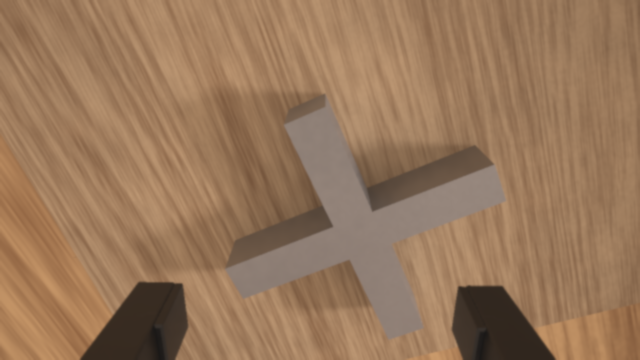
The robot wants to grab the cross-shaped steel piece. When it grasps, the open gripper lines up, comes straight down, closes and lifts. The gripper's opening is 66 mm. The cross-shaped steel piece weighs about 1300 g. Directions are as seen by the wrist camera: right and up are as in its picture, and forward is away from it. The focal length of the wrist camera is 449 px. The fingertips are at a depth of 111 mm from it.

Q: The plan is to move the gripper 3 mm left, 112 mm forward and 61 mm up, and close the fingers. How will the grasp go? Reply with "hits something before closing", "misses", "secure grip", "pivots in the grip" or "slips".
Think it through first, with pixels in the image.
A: Open fingertips: (247, 119) and (380, 120)
Their height above the table: 14 mm
Way in: clear.
The fingers overlap it by 16 mm from their tips.
Width at the pads: 26 mm
Once gripped, the pads press on it about 10° from head-on.
Weight: about 1300 g
Center of mass: (358, 222), 63 mm horizontally from the middle of where it's gripped
That's more twist than the pads can resist.
Answer: pivots in the grip
